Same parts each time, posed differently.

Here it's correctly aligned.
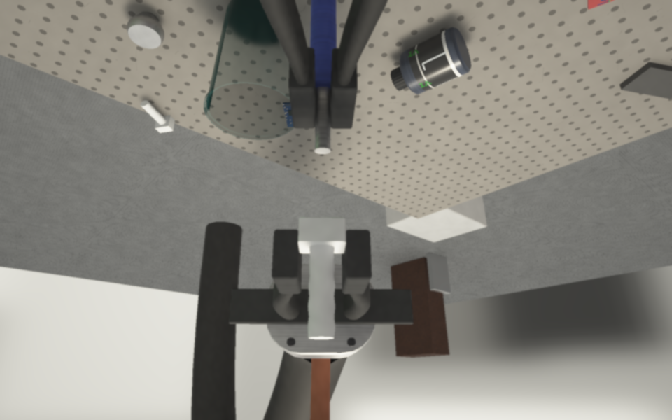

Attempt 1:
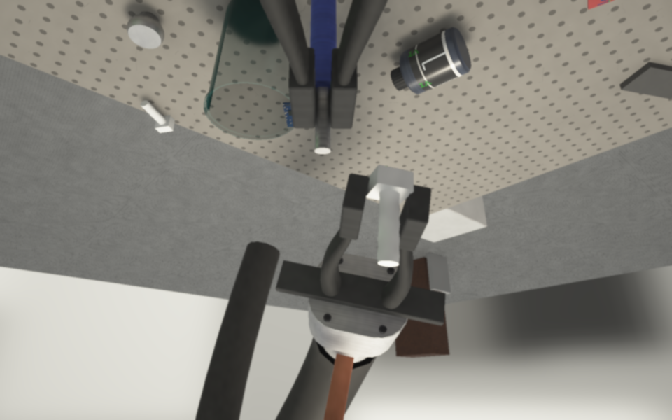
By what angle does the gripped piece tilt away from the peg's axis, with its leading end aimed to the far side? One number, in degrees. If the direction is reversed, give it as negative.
3

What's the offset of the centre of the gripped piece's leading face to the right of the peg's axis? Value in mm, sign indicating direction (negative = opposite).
26

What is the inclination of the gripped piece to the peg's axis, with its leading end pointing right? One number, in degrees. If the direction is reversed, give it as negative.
4

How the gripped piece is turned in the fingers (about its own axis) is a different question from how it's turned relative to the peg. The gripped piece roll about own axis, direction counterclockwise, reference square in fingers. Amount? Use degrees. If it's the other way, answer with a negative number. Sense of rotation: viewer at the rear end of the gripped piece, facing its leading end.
-15

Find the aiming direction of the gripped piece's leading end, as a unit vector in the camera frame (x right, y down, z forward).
[0.07, -0.91, 0.41]

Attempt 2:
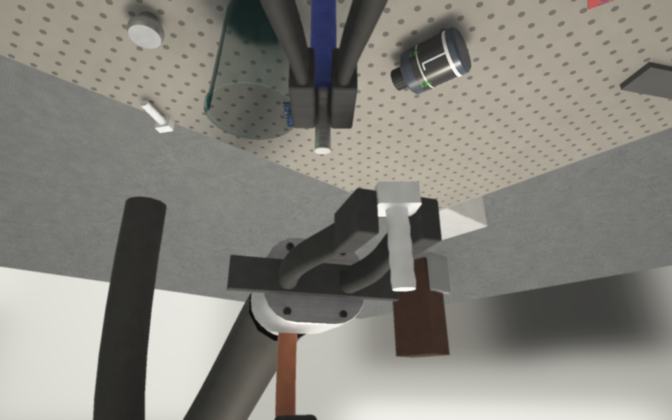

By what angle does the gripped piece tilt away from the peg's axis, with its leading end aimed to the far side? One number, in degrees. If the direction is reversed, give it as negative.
-2

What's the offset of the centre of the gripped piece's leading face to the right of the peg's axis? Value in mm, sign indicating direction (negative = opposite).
27

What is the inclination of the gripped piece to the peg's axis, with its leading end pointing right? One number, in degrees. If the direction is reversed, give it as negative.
-2

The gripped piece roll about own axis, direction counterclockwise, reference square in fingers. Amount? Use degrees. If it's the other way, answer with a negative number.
14

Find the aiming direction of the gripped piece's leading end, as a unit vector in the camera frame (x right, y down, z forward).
[-0.03, -0.94, 0.35]

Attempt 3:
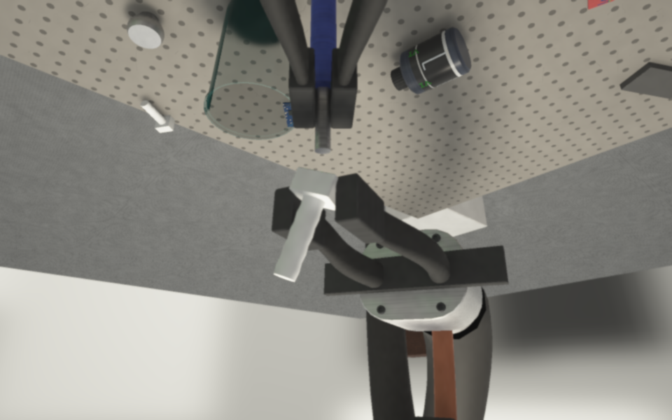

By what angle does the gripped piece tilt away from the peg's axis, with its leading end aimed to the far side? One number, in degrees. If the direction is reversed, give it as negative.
-6

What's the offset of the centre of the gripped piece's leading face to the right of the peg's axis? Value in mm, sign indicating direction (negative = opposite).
0

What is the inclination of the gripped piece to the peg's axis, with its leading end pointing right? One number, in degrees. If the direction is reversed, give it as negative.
20

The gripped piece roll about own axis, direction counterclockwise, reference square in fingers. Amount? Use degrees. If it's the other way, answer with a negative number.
-10

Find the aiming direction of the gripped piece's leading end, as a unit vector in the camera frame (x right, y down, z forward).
[0.34, -0.90, 0.26]

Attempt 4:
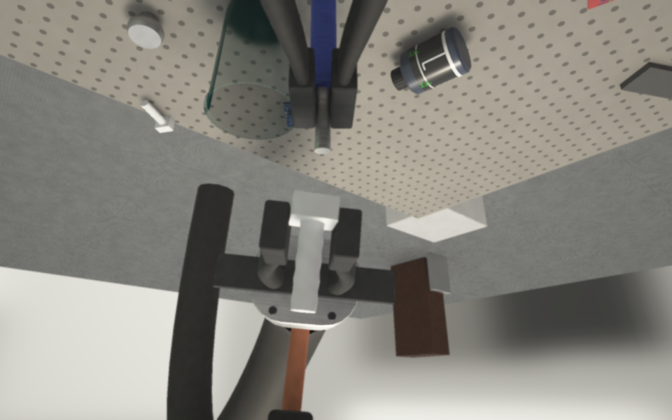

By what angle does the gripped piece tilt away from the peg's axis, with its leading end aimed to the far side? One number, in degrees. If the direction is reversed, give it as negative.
-4

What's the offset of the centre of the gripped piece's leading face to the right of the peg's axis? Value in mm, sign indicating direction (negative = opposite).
-3

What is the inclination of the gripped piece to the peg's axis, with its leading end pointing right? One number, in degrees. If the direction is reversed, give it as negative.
5

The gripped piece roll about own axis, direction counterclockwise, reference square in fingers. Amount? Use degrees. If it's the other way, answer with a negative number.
-5

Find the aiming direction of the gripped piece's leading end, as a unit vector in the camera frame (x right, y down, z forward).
[0.09, -0.95, 0.31]

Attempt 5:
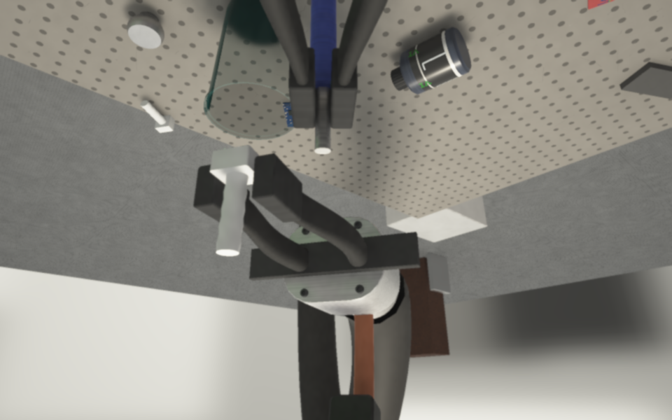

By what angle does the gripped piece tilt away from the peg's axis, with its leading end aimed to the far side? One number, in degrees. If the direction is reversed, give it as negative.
1

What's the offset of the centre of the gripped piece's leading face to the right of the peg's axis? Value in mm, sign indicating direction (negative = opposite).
-31

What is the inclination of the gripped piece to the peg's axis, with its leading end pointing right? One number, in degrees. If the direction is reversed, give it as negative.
2

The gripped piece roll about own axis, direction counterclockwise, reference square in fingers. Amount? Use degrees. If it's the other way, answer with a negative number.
0

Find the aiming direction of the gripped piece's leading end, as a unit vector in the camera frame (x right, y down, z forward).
[0.03, -0.92, 0.40]

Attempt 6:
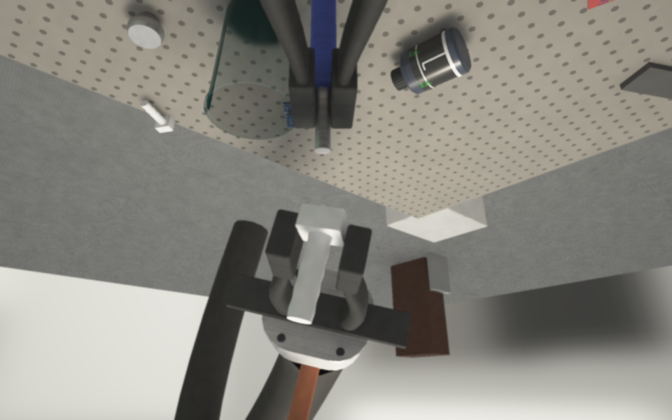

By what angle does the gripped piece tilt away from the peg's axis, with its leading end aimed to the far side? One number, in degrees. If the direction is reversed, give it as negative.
4

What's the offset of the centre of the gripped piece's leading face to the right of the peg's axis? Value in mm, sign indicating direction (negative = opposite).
1

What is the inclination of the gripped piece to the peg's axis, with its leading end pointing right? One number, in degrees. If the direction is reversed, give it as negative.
13

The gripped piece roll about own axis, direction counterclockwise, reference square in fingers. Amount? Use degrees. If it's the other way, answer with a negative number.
10

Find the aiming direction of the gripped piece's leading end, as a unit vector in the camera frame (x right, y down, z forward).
[0.22, -0.88, 0.42]

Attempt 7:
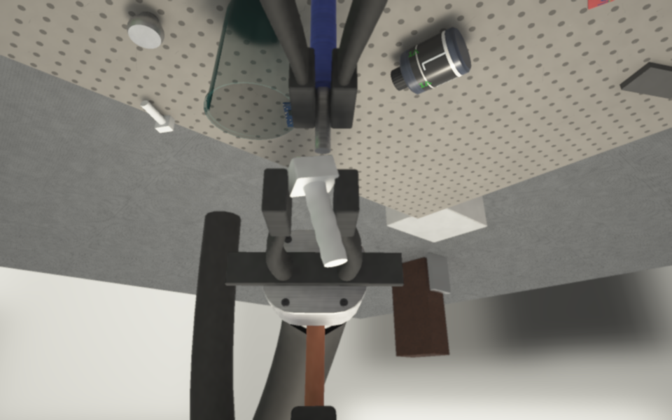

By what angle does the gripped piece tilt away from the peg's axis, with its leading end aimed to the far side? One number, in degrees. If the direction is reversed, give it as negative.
1

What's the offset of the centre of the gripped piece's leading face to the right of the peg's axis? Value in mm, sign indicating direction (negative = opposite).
-5

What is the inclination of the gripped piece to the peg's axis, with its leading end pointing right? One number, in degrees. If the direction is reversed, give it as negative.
-15

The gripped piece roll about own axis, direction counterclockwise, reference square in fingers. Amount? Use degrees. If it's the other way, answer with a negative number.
-16

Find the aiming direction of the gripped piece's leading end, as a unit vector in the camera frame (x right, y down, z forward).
[-0.26, -0.89, 0.36]
